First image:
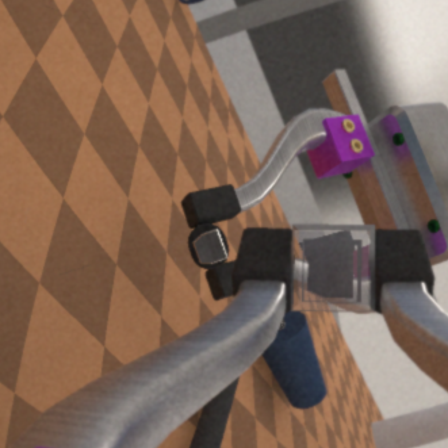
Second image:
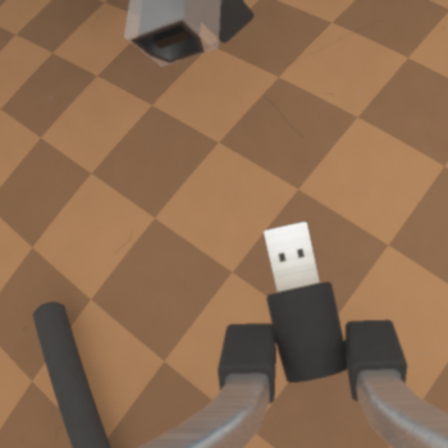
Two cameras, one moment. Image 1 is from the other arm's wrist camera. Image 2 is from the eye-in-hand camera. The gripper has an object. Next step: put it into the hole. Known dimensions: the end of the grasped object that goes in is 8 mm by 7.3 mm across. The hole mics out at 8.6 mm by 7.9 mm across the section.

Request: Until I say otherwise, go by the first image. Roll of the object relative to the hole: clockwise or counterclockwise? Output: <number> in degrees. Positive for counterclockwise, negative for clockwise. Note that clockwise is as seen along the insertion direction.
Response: -21
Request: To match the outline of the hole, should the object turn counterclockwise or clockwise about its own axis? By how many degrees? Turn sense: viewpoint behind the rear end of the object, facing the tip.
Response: counterclockwise, 21°
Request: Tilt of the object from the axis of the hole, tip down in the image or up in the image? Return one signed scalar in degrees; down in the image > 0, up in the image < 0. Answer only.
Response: 7
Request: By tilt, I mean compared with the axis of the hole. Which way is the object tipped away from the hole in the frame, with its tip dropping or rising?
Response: dropping
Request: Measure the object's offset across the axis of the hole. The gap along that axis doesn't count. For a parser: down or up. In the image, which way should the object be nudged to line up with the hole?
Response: down
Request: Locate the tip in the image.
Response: (209, 248)
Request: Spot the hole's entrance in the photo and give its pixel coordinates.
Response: (330, 273)
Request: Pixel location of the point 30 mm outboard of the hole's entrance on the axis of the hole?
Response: (328, 278)
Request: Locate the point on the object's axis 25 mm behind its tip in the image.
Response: (207, 245)
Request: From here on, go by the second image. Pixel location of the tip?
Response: (284, 227)
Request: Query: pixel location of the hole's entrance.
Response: (171, 44)
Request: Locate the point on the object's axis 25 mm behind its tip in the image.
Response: (312, 353)
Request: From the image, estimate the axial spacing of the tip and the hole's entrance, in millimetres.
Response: 26 mm
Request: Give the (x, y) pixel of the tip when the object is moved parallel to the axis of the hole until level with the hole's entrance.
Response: (282, 109)
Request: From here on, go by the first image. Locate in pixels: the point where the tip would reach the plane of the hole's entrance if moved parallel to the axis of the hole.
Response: (186, 237)
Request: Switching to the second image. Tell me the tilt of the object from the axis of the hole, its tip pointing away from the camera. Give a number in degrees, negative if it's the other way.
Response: -8
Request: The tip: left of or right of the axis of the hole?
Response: right
